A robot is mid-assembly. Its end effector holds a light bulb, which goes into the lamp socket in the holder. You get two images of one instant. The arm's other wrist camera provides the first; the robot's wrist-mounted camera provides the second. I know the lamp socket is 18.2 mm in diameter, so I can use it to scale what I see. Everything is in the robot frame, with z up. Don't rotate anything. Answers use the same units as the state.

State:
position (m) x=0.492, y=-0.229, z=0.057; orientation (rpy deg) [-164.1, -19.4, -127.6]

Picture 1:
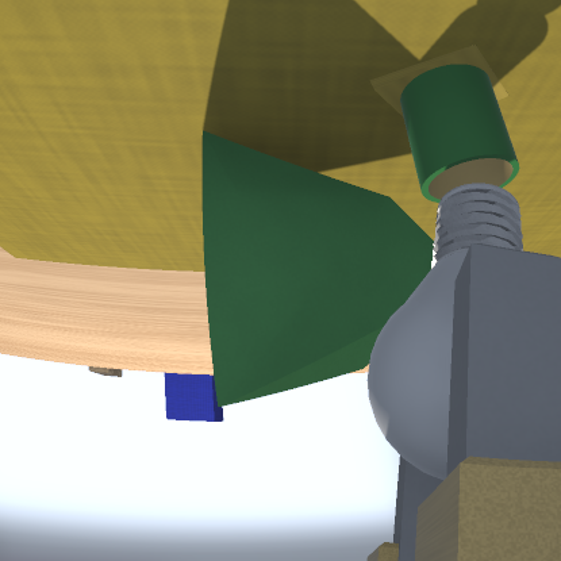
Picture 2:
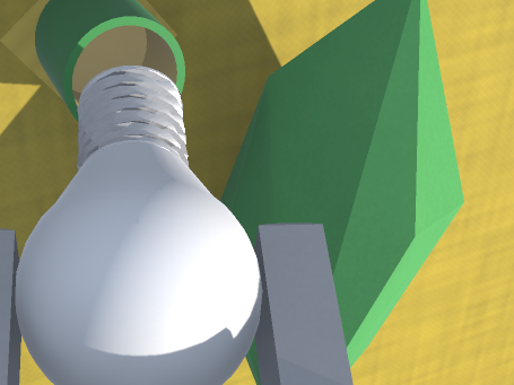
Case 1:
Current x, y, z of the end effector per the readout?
x=0.492, y=-0.229, z=0.057

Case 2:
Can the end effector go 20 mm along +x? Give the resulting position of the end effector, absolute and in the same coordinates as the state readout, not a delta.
x=0.512, y=-0.229, z=0.057
